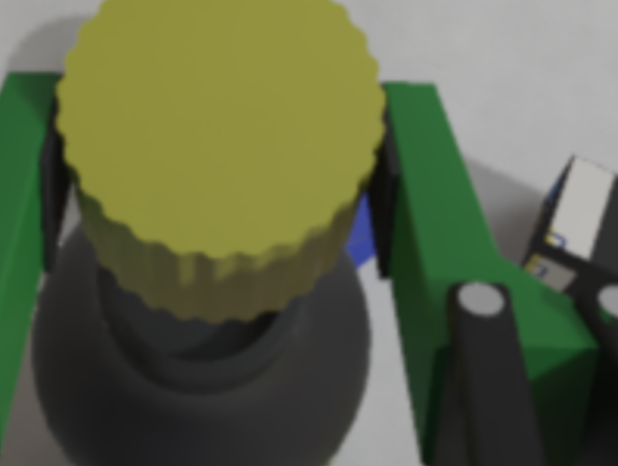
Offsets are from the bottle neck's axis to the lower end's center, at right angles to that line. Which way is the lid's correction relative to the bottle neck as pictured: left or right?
Left
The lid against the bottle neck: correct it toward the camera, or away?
toward the camera
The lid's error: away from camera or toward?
Away from the camera.
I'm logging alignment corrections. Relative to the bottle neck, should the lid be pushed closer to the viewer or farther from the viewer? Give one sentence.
It should be pushed closer to the viewer.
